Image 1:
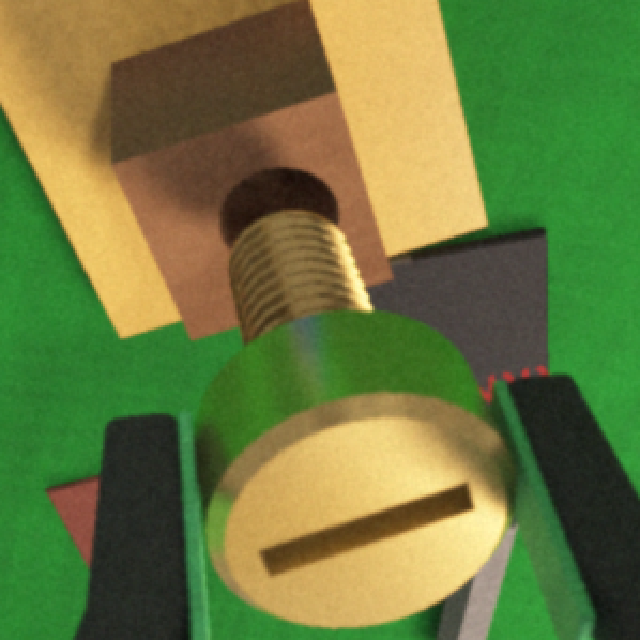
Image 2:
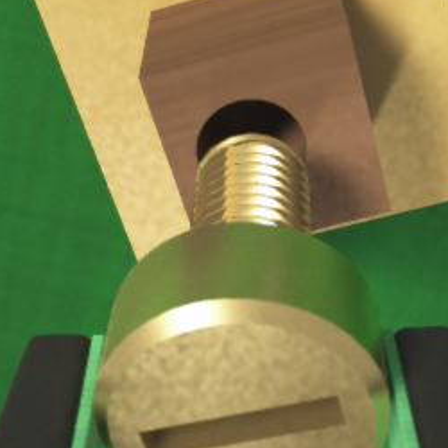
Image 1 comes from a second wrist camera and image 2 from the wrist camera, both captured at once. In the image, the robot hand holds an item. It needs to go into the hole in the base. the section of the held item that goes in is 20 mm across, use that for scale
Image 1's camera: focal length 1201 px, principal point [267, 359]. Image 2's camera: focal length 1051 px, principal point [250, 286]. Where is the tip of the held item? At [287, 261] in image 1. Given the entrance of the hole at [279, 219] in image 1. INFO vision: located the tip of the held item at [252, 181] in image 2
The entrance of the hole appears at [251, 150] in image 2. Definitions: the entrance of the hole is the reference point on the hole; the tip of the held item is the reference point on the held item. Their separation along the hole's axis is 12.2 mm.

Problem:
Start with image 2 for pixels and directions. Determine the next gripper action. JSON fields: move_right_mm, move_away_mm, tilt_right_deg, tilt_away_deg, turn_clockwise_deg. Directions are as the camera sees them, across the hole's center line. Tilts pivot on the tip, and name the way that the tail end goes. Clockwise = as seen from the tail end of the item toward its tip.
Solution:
{"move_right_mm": 0.0, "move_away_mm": 0.0, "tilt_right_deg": 3, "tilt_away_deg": -3, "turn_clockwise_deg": 0}
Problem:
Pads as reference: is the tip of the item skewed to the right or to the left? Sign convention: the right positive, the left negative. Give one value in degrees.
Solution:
3
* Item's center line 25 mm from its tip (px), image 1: [314, 353]
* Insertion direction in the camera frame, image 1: [-0.10, -0.64, 0.76]
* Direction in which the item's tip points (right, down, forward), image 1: [-0.14, -0.59, 0.80]
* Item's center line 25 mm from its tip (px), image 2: [248, 264]
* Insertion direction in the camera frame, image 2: [-0.02, -0.54, 0.84]
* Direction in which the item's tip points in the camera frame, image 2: [0.03, -0.59, 0.80]
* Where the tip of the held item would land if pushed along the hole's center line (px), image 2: [251, 150]
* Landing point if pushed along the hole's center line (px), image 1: [279, 219]
